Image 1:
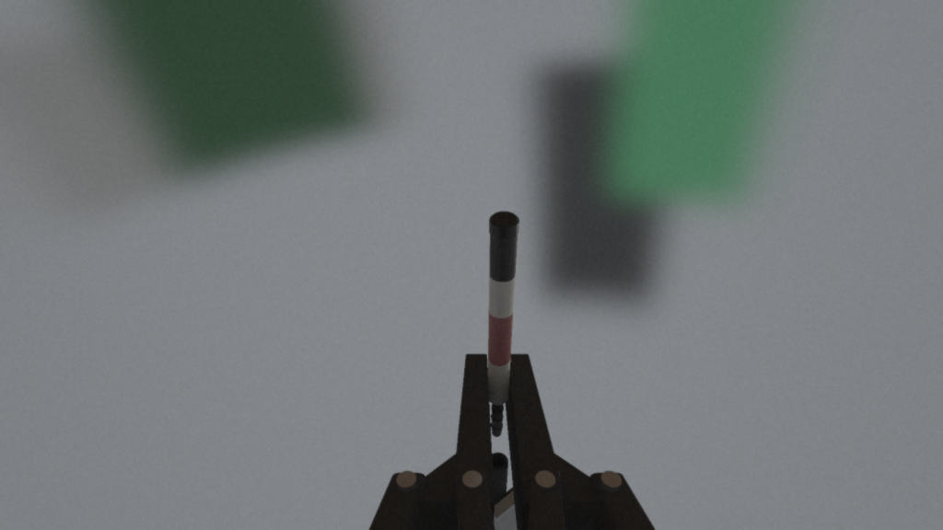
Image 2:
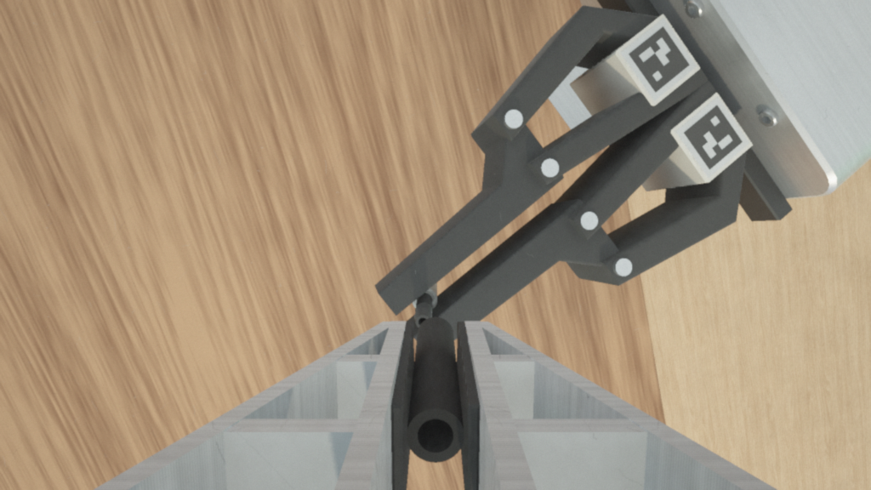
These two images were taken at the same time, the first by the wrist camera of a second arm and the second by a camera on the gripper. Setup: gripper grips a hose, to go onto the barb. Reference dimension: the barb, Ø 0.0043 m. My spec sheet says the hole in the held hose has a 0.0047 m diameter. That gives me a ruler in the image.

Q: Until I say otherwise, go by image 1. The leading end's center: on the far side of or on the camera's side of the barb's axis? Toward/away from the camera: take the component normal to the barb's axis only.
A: camera's side

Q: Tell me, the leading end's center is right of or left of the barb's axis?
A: right

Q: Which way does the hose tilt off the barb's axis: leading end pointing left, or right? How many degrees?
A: 0 degrees
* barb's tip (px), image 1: [496, 432]
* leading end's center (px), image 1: [498, 461]
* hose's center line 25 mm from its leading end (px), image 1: [496, 496]
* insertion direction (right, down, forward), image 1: [-0.01, -0.80, -0.60]
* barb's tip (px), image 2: [422, 322]
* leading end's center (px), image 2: [435, 334]
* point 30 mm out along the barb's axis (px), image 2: [418, 372]
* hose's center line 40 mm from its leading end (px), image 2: [435, 430]
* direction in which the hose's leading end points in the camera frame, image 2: [0.00, -0.15, 0.99]
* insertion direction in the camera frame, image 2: [0.00, -0.15, 0.99]
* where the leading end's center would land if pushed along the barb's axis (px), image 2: [435, 316]
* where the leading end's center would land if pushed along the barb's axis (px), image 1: [499, 440]
